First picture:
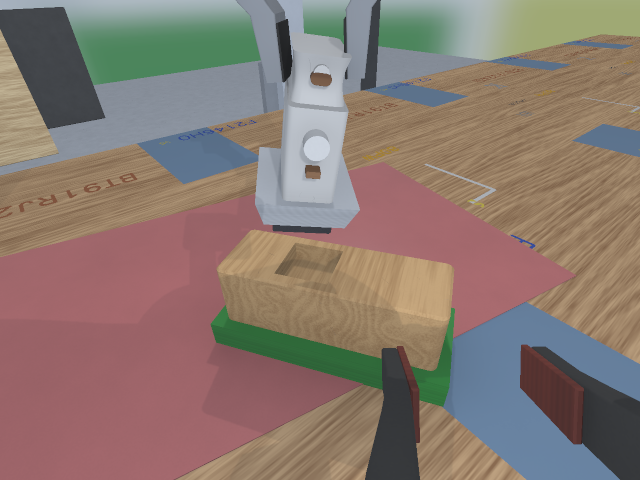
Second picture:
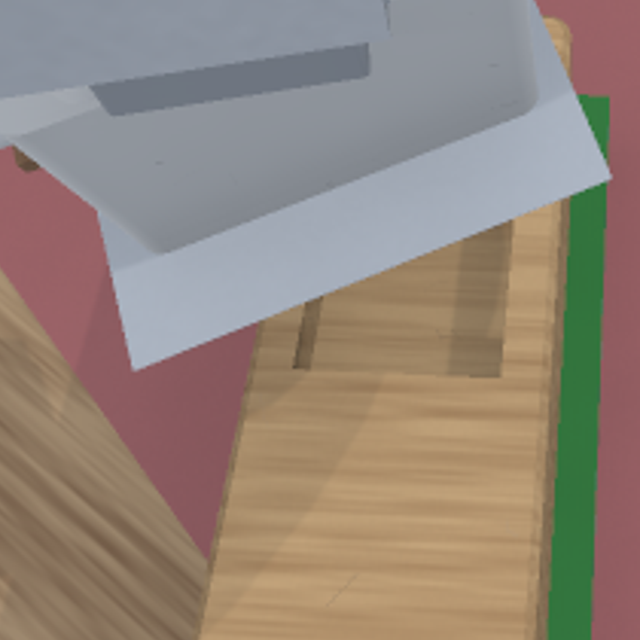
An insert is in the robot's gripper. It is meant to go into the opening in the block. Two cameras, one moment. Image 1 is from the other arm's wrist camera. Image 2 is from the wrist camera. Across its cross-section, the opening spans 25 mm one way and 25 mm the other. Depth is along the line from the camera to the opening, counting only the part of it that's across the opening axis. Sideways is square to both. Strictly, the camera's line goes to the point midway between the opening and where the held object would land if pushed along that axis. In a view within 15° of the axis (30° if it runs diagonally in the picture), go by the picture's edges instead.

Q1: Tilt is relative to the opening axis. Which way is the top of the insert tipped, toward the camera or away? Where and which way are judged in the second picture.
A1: toward
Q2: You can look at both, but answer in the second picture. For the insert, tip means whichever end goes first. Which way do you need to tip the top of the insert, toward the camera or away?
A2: away
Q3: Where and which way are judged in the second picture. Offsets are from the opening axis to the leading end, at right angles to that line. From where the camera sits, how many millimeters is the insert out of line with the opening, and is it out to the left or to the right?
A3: 1.8 mm, to the left
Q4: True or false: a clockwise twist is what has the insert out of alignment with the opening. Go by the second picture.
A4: False
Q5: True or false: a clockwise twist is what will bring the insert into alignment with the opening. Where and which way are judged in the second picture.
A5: True
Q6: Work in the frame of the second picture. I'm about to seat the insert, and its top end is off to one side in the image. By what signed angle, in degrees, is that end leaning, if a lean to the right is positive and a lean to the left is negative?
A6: -3.5°
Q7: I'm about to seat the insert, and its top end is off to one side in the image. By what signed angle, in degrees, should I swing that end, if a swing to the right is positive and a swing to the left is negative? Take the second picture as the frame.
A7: 3.5°
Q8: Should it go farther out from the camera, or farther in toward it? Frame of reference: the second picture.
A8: Farther in toward the camera, 3.0 mm.
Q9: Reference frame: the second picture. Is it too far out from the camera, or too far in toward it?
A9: Too far out from the camera, 3.0 mm.
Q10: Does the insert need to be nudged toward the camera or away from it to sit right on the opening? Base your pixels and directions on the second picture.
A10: Toward it
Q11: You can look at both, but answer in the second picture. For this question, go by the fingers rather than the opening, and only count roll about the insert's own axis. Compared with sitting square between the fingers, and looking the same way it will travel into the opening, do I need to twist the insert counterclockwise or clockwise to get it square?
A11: clockwise
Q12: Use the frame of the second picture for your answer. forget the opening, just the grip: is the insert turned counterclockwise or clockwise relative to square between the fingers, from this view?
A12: counterclockwise
